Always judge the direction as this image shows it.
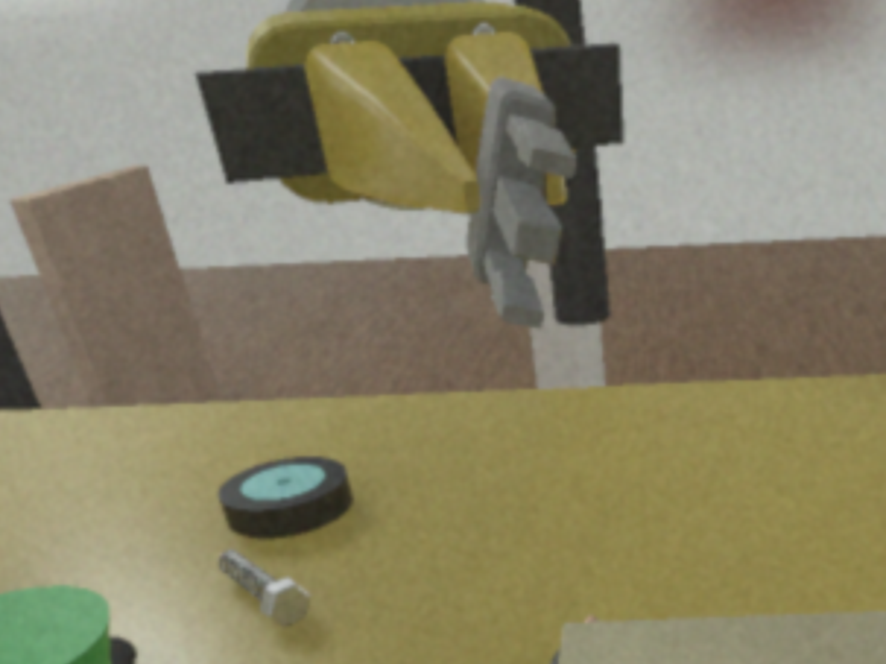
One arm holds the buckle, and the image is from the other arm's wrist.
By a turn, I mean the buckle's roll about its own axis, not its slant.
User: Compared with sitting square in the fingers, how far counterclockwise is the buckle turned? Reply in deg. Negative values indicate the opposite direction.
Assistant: -17
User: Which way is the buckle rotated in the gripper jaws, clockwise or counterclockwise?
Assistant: Clockwise
